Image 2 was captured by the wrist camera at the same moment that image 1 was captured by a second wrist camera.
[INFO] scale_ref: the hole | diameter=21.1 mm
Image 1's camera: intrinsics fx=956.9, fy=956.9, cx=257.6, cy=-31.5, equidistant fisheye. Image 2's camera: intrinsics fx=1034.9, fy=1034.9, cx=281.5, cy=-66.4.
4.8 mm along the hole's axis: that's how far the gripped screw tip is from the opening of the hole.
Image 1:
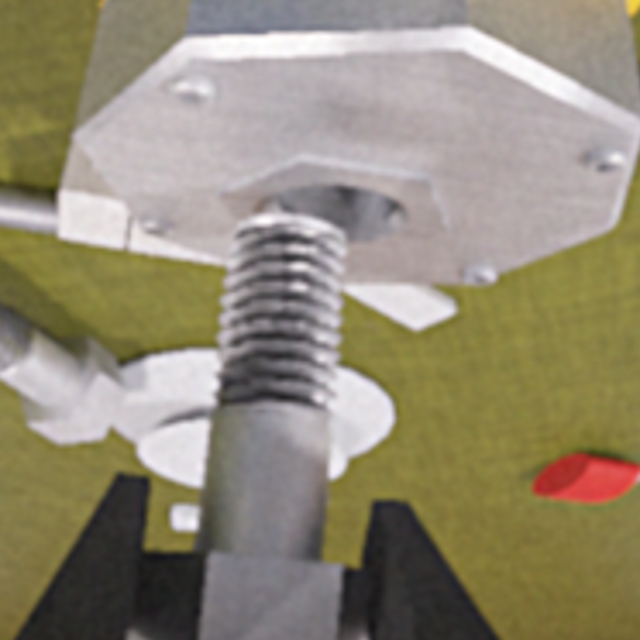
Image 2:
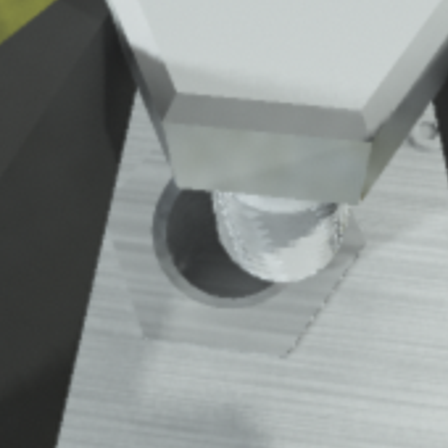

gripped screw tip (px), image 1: (288, 235)
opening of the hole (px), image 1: (335, 215)
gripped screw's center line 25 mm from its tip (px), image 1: (275, 377)
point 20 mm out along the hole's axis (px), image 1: (328, 325)
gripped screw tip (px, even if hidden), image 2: (282, 218)
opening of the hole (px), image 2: (232, 225)
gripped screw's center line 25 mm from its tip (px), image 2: (282, 158)
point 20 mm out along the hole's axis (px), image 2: (227, 180)
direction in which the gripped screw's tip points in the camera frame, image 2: [0.00, 0.55, 0.84]
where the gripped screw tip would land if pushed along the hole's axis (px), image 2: (282, 228)
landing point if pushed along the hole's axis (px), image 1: (291, 210)
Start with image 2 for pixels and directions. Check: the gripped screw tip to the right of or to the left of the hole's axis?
right
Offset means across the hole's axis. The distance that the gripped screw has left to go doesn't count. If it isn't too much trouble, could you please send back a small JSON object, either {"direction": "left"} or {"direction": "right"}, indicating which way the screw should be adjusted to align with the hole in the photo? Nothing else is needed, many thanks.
{"direction": "left"}
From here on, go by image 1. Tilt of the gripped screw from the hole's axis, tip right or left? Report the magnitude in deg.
0°
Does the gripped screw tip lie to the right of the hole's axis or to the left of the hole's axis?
left
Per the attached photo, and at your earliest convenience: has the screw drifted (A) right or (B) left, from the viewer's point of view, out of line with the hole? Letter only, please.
B
